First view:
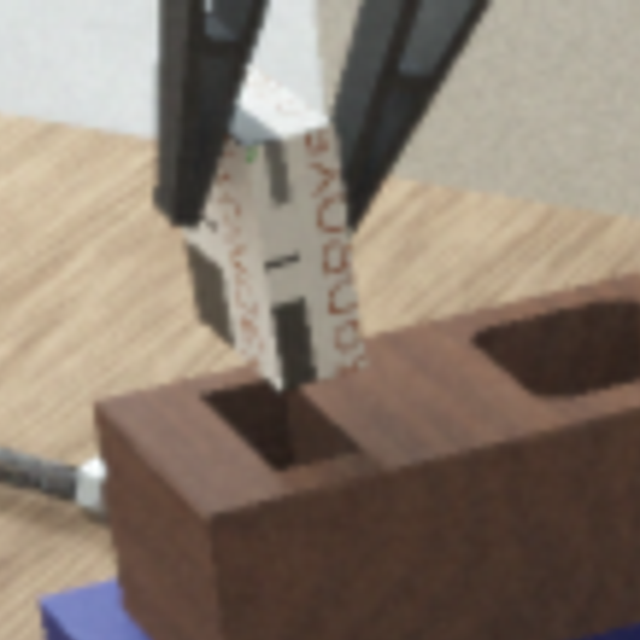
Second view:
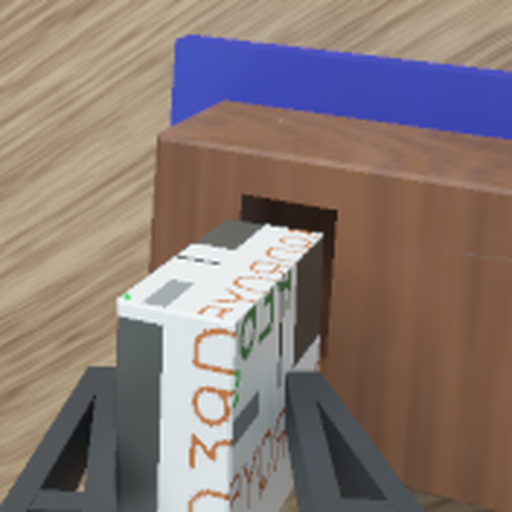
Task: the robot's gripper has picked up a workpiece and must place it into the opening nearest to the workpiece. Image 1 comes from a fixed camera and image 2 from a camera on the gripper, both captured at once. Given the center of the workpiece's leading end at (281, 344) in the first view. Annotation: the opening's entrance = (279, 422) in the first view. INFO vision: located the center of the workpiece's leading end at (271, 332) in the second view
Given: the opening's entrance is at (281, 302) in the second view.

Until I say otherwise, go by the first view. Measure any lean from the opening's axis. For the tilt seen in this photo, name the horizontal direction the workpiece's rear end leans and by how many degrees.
Left, 2°

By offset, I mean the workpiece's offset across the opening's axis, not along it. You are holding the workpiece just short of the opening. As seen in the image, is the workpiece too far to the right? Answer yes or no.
Yes

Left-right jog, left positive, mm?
1.5 mm

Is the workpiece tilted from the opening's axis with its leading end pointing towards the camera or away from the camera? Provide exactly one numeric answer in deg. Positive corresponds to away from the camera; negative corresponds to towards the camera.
1

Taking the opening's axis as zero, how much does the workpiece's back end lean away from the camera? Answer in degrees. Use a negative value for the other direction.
-1

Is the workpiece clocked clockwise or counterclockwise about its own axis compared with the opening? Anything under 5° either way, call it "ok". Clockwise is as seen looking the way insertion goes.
ok

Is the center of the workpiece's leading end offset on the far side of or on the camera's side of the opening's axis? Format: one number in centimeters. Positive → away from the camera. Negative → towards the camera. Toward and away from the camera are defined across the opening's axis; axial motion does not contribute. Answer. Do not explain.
0.06
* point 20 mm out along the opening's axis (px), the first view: (265, 291)
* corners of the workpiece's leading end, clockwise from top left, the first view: (197, 321), (279, 297), (366, 368), (282, 393)
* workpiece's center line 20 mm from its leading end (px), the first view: (261, 211)
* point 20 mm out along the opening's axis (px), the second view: (242, 352)
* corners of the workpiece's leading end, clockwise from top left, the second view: (227, 218), (324, 233), (315, 449), (220, 426)
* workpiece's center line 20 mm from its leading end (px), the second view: (220, 389)
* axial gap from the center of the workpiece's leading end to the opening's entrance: 1.17 cm
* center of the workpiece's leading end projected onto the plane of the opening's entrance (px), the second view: (292, 304)
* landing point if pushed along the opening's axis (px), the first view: (289, 420)
